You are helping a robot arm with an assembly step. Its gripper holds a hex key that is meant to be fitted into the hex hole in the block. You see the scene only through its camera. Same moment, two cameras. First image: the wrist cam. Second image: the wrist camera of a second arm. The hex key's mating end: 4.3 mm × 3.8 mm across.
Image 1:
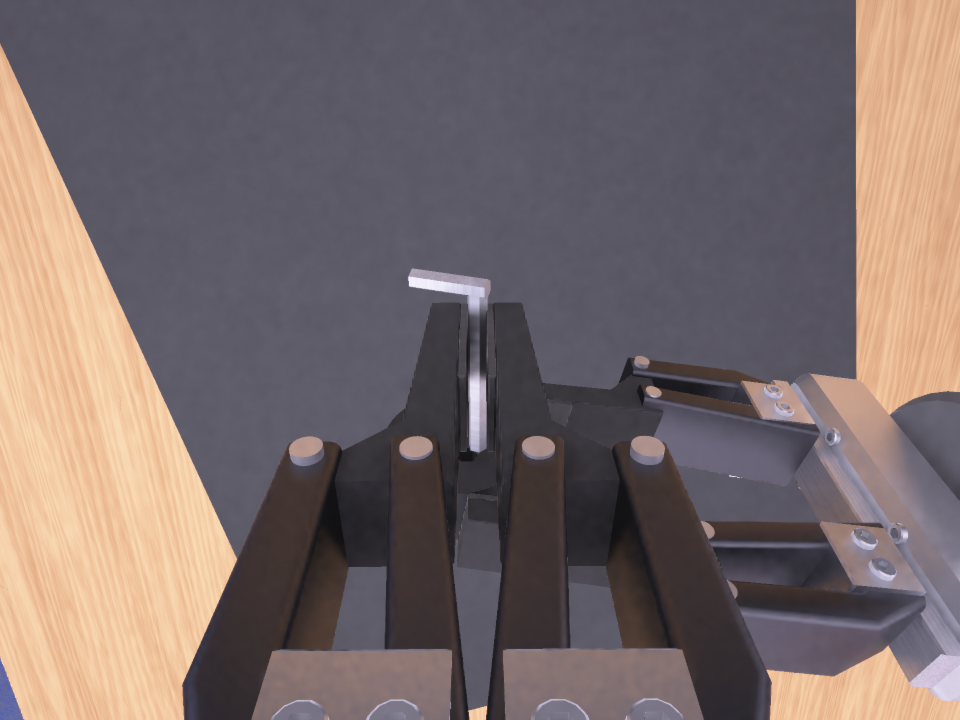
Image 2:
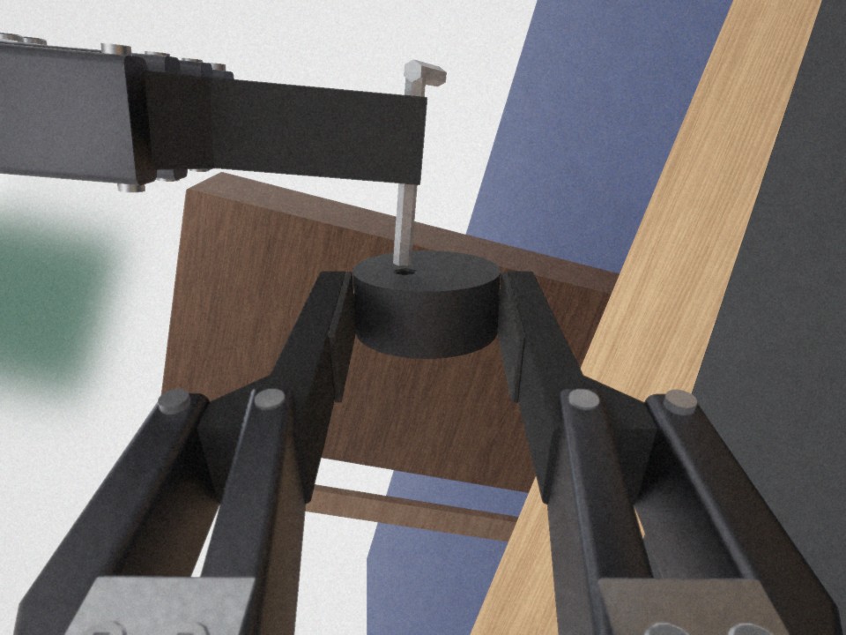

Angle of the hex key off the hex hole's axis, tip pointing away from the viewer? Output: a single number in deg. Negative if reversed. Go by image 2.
0.5

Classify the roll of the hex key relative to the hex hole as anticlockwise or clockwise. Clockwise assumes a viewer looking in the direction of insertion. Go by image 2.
clockwise

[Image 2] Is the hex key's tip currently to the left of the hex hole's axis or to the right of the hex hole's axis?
left

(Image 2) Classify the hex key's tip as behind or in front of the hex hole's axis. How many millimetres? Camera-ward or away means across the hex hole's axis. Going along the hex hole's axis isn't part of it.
in front, 2.6 mm
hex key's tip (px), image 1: [477, 447]
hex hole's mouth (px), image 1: [466, 453]
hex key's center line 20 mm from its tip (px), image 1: [477, 376]
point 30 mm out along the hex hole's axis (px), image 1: [464, 351]
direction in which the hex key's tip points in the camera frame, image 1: [0.00, 0.86, 0.52]
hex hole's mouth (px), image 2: [405, 271]
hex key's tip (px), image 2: [402, 264]
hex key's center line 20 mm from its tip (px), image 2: [408, 177]
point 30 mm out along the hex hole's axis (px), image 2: [403, 141]
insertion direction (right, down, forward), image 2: [0.00, 0.93, 0.36]
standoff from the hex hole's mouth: 2.5 mm
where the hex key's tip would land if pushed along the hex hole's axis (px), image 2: [402, 274]
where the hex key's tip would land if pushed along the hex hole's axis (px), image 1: [477, 455]
